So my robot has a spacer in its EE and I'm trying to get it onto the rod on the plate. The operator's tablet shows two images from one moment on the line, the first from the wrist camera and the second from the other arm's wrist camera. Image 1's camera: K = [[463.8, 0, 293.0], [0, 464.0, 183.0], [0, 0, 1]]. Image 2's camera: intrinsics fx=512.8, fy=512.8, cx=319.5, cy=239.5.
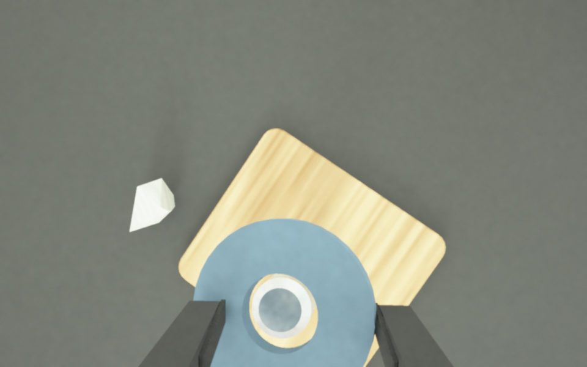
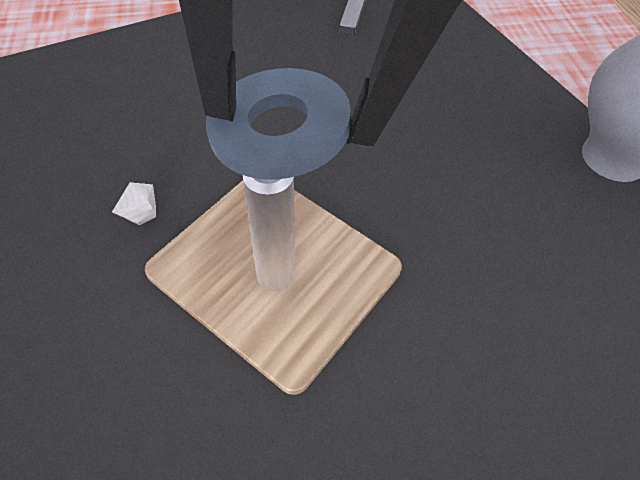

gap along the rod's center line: 13 mm
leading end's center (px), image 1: x=285, y=309
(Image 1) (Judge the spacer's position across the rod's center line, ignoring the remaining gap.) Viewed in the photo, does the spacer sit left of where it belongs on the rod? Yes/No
No
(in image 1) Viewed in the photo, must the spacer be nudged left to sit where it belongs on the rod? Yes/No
Yes
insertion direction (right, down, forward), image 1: [0.15, 0.04, 0.99]
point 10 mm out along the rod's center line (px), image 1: x=271, y=321
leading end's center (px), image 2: x=280, y=126
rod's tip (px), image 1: x=279, y=310
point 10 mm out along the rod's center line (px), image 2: x=265, y=143
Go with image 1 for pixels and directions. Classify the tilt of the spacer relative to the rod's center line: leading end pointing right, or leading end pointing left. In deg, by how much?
7° right
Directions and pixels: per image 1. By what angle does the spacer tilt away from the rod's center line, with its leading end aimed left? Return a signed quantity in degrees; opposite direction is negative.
-7
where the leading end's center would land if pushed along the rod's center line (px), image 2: x=281, y=161
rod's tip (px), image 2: x=267, y=169
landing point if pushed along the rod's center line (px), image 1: x=294, y=295
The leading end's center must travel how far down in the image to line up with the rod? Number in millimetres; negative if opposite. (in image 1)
3
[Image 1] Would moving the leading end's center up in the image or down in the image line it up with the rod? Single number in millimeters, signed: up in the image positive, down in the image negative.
-3
